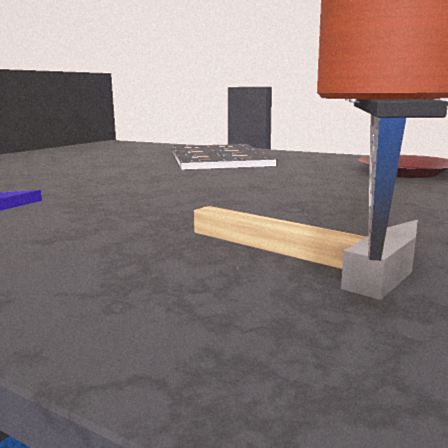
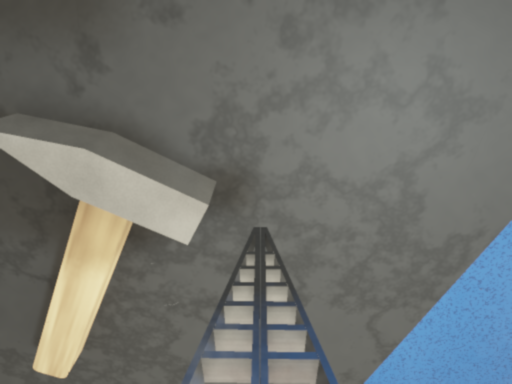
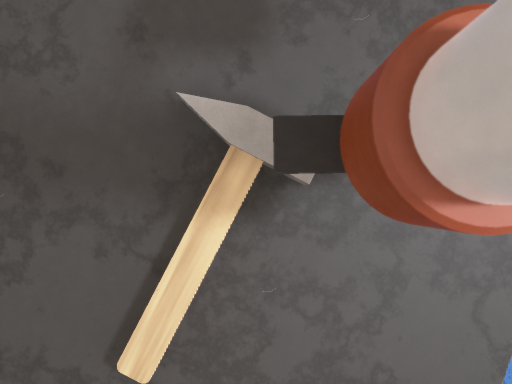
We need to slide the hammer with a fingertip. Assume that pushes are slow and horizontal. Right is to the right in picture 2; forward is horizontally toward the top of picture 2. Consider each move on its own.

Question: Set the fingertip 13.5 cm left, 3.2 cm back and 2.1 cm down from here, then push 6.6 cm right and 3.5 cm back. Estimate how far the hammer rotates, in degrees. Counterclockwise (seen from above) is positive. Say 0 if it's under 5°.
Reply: 36

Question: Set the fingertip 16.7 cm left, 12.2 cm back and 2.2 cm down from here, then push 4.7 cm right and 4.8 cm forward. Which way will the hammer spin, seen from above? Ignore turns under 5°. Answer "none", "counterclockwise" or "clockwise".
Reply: counterclockwise

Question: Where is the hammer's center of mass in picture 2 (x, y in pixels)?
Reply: [121, 191]

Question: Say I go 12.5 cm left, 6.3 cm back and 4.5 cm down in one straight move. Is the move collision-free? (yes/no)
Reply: no

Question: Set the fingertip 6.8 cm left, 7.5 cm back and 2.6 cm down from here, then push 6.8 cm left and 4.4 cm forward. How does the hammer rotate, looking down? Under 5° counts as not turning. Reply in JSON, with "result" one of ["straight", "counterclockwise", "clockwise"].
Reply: {"result": "clockwise"}

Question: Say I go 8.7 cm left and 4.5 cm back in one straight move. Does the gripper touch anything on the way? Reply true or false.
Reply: false

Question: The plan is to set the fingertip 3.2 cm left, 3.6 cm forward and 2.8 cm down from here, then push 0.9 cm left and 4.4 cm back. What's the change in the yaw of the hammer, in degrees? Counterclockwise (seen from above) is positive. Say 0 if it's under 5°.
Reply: -29

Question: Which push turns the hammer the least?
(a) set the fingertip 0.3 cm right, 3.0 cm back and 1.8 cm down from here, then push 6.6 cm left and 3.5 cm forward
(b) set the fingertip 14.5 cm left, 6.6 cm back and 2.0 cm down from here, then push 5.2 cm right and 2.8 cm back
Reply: (a)

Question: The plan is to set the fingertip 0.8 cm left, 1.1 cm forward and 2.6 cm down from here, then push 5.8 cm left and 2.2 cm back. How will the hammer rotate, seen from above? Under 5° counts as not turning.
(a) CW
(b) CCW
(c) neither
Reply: a

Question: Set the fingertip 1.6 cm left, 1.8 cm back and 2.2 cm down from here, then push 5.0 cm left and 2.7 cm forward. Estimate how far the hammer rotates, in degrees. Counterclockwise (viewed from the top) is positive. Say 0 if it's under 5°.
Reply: 0

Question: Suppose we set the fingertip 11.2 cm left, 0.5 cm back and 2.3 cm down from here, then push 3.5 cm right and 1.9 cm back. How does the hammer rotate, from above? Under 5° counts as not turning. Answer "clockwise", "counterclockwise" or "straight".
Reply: counterclockwise

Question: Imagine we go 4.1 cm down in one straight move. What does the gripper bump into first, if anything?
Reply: The table

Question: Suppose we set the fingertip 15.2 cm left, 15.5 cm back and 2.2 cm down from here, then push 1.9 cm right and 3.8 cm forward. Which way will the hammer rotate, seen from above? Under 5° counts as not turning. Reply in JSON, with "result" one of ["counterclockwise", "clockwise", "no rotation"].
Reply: {"result": "no rotation"}
